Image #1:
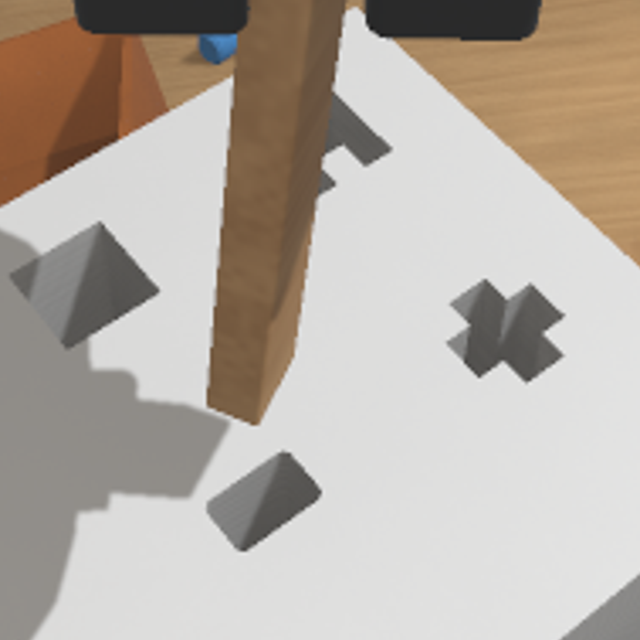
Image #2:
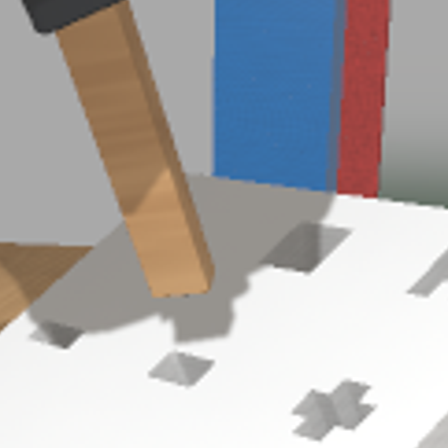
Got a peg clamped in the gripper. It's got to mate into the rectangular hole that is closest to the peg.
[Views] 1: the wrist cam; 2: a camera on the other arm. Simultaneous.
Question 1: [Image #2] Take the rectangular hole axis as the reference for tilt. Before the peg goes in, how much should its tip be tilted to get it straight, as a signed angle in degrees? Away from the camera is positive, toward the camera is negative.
-5°

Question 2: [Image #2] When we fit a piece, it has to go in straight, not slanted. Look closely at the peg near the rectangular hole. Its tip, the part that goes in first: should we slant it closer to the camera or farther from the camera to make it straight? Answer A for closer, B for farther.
A

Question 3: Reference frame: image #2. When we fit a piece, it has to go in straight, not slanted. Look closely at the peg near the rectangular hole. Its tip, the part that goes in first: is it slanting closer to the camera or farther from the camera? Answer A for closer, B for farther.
B

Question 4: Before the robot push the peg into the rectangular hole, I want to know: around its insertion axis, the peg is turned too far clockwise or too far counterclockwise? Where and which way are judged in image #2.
Too far counterclockwise

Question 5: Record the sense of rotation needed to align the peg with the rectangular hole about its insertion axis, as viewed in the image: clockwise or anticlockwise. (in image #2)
clockwise

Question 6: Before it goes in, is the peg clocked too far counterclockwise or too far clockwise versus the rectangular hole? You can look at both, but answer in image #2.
counterclockwise

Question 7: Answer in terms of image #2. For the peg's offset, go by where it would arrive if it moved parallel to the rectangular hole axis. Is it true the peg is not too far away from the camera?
No

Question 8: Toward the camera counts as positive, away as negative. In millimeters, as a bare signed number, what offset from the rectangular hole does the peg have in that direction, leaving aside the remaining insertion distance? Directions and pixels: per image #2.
-0.8

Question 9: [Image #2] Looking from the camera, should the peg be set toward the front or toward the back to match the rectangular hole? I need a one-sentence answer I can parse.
It should be set toward the front.

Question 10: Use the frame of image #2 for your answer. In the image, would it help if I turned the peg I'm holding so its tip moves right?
Yes

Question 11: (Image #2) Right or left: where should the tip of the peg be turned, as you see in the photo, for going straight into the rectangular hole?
right

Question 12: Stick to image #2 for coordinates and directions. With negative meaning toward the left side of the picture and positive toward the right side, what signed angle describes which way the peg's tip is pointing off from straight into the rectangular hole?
-4°

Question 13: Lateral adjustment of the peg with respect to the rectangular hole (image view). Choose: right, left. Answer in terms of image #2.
Left

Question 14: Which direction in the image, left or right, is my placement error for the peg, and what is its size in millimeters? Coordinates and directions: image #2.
Right, 6.7 mm

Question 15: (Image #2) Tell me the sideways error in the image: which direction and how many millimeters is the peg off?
Right, 6.7 mm
